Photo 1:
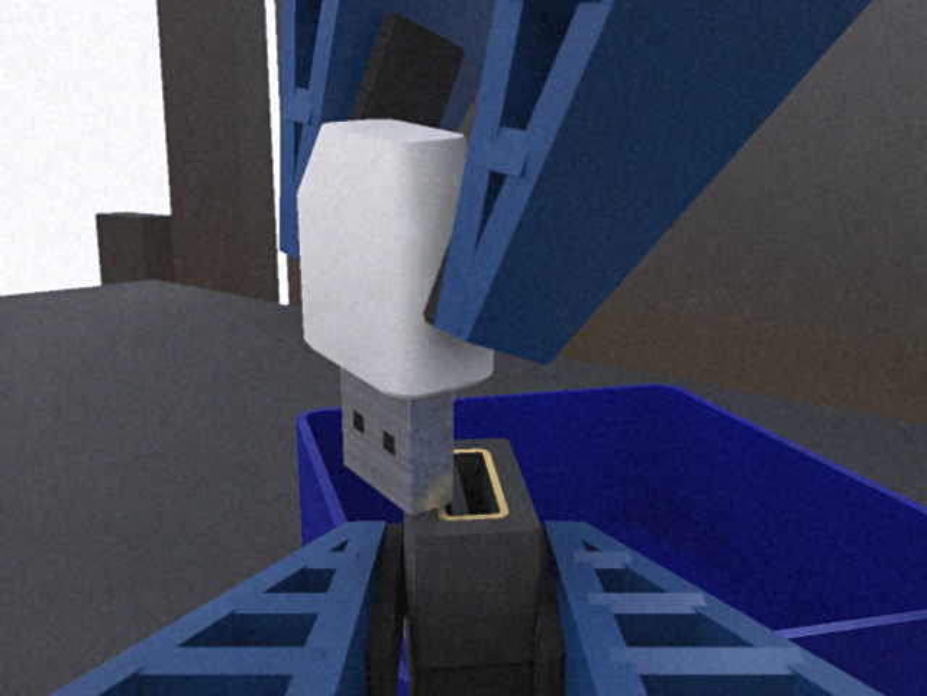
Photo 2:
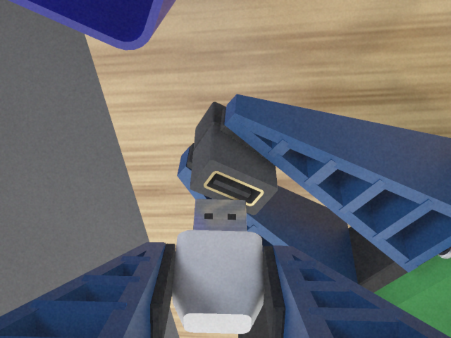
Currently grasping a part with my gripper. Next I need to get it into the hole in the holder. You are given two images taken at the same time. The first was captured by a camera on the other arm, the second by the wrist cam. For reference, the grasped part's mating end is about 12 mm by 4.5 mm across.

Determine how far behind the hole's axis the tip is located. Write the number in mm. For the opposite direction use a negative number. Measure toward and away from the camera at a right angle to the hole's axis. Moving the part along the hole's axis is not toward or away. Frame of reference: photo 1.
-0.5

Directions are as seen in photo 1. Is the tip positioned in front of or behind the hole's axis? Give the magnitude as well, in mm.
0.5 mm in front

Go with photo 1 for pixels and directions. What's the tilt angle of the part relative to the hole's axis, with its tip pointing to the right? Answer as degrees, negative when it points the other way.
0

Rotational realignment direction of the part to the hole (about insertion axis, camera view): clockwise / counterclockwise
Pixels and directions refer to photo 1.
clockwise

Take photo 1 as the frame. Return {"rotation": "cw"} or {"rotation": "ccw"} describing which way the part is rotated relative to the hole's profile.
{"rotation": "ccw"}
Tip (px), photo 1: (396,484)
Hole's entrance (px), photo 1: (465,482)
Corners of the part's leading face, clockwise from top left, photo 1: (342,465), (384,453), (454,504), (410,518)
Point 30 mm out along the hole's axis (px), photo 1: (468,150)
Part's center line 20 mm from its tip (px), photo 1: (393,269)
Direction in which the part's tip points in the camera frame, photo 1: [-0.01, 0.94, 0.34]
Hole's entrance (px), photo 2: (233,188)
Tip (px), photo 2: (220,205)
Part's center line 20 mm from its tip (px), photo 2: (218,274)
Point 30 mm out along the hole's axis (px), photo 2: (234,300)
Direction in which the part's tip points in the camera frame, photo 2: [0.01, -0.67, 0.74]
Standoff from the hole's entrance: 0.1 mm
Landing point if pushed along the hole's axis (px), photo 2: (220,204)
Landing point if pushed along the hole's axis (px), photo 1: (396,485)
